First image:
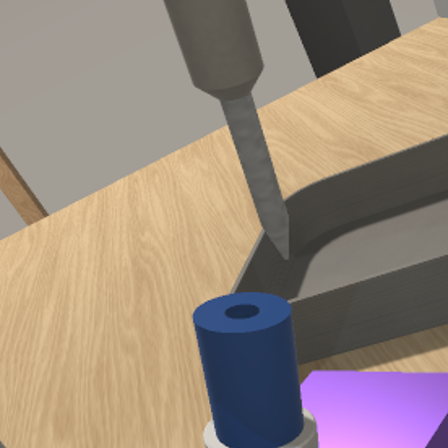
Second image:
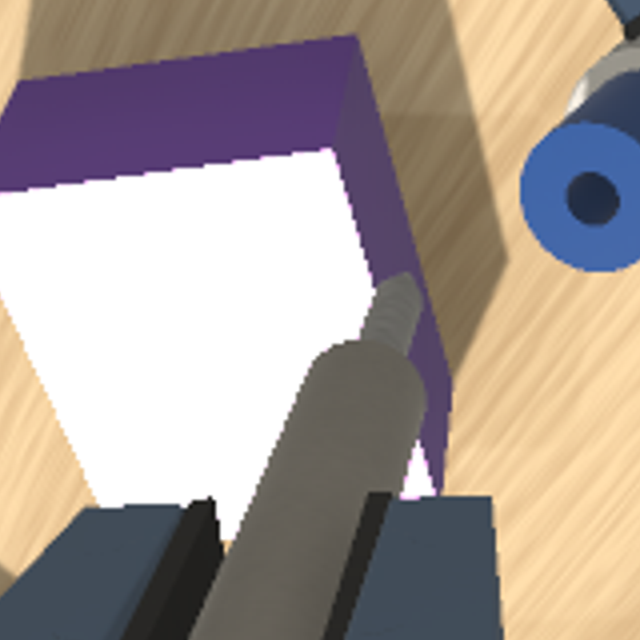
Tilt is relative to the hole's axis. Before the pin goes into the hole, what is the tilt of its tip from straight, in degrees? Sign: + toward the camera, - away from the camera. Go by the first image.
-10°

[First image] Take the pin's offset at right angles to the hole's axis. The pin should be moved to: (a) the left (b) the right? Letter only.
a

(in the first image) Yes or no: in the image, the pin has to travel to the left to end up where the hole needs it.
Yes

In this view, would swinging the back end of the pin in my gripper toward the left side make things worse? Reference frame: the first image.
Yes

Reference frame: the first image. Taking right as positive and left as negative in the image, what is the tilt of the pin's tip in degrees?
11°

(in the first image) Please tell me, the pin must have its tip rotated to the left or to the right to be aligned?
To the left.

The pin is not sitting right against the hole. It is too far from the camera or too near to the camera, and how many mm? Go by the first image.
Too far from the camera, by 14.2 mm.

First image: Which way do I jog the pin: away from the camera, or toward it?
toward
